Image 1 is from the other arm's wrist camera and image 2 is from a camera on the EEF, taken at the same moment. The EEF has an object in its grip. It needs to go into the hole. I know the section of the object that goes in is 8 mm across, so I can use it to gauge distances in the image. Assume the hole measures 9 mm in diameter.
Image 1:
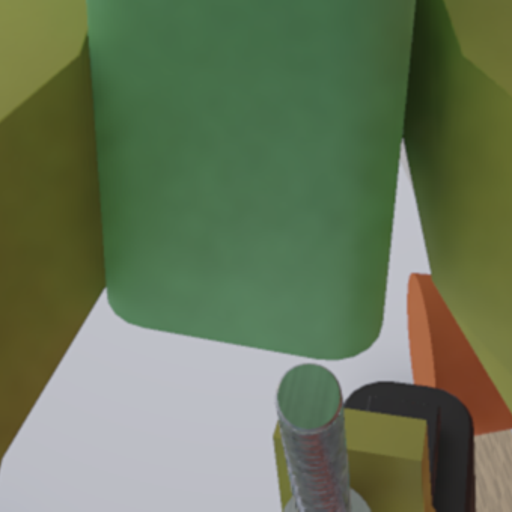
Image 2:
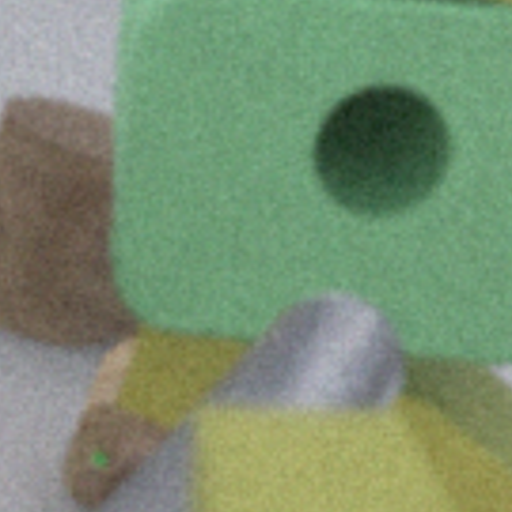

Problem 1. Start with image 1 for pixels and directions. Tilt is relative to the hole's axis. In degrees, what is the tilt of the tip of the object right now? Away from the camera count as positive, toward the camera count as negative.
-18°
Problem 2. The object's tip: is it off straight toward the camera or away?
Toward, by 18°.
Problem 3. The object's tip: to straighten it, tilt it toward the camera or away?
Away, by 18°.
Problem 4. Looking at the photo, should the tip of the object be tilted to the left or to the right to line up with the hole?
To the right.
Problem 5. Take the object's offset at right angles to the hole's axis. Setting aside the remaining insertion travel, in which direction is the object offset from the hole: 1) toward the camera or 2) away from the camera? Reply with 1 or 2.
2
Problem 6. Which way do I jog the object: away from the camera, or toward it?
toward
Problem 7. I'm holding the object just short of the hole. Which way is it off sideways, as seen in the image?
Right.
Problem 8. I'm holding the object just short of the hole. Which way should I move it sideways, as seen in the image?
Left.
